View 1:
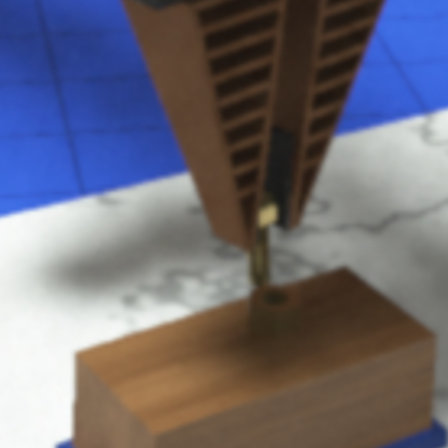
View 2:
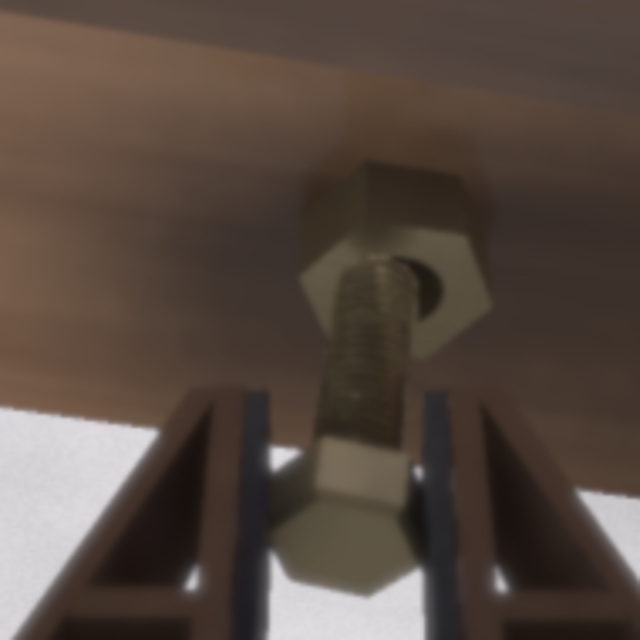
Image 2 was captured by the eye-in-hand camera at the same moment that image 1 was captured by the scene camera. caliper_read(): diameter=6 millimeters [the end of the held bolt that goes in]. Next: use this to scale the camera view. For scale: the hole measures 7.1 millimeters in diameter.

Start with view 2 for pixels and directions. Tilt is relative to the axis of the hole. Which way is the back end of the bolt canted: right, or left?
It's canted left.
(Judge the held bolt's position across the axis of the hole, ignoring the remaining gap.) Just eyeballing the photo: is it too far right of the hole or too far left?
It's too far left.
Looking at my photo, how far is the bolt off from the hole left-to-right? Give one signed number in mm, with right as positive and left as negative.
-1.4 mm
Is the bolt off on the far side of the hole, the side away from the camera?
No
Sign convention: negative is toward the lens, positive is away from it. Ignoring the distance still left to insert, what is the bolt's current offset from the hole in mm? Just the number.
-4.2
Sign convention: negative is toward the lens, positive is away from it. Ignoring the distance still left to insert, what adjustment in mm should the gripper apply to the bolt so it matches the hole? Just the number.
4.2
